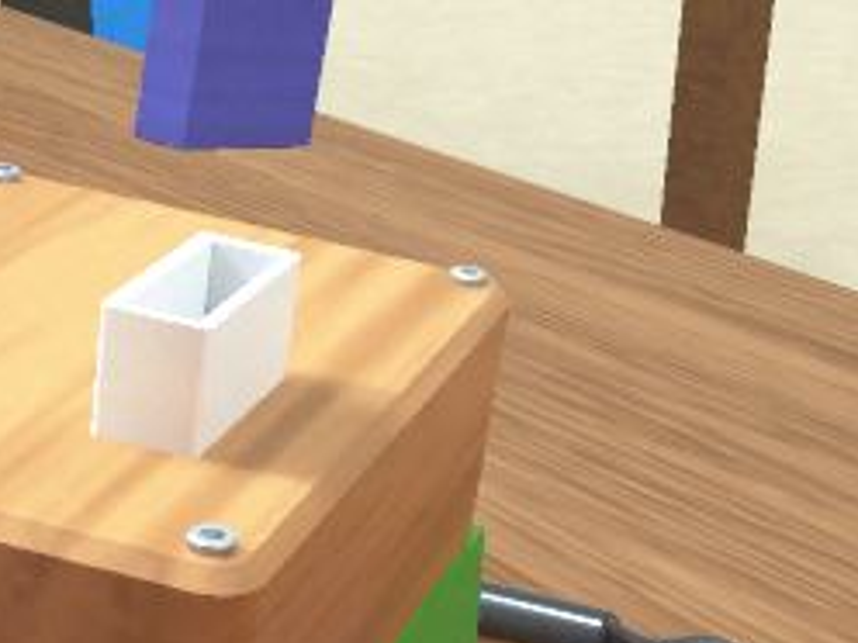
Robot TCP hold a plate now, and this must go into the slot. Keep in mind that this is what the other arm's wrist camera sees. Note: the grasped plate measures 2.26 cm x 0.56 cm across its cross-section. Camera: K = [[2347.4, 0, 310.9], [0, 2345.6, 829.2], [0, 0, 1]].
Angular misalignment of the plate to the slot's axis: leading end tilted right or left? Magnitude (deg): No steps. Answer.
left, 3 deg
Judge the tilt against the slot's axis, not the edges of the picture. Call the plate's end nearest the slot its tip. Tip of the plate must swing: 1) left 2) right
2
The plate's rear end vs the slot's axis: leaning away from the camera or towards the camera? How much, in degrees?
away, 8 deg
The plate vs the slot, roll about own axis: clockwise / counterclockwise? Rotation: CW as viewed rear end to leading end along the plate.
clockwise
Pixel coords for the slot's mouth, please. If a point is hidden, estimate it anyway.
(205, 277)
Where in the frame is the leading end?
(224, 143)
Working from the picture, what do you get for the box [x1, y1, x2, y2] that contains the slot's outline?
[122, 238, 282, 320]
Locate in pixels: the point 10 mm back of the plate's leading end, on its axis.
(240, 35)
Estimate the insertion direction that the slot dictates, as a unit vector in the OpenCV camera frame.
[-0.13, 0.85, 0.51]
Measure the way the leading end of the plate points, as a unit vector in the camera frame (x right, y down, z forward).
[-0.17, 0.91, 0.39]
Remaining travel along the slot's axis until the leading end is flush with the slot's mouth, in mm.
13.1 mm
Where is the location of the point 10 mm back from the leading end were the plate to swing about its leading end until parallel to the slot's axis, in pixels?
(235, 36)
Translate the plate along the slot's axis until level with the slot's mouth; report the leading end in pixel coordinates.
(210, 274)
